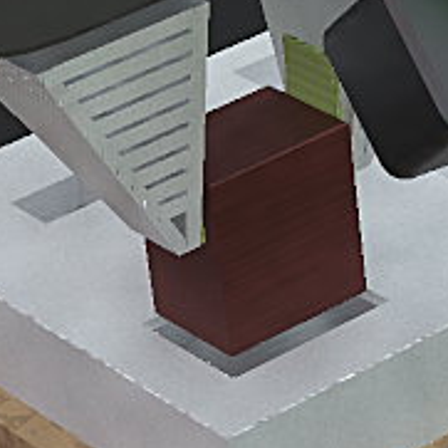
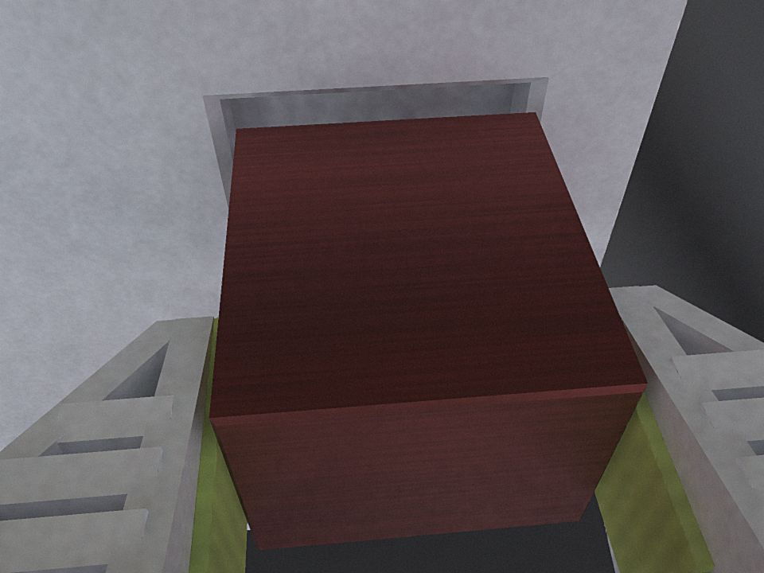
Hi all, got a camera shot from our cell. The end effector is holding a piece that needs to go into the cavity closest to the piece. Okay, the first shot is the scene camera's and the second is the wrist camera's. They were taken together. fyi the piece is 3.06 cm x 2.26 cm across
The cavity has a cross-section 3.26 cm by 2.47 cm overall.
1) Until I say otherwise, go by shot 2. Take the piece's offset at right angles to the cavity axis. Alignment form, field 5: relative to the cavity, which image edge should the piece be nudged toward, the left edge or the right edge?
Left edge
